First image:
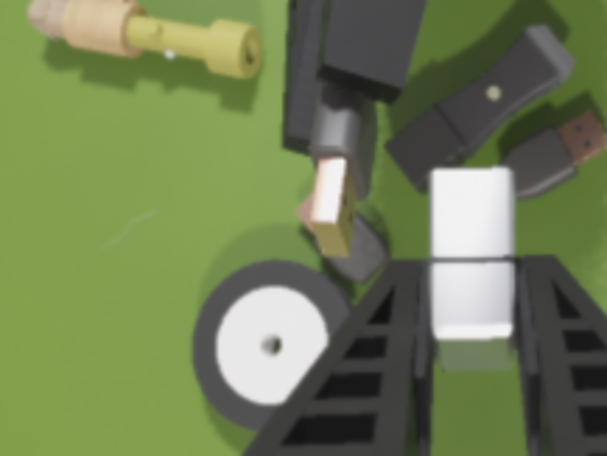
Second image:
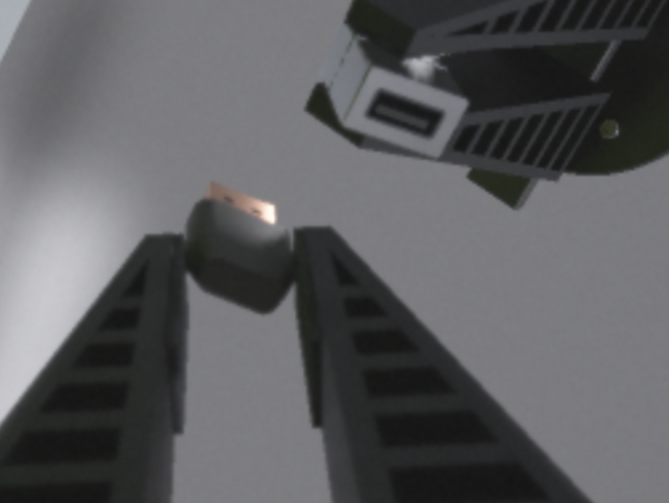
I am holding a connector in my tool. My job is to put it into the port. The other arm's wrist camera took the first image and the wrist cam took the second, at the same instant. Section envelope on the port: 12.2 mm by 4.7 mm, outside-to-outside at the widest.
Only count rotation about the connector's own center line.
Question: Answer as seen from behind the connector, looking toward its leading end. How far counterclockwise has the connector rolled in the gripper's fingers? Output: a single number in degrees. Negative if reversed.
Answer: -27.1
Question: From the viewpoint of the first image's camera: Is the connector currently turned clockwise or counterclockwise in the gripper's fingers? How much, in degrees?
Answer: counterclockwise, 27.1°
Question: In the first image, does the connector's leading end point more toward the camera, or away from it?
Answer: toward
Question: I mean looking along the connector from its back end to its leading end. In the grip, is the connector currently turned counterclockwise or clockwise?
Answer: clockwise
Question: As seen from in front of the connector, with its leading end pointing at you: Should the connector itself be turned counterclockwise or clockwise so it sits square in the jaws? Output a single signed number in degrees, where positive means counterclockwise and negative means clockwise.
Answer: -27.1
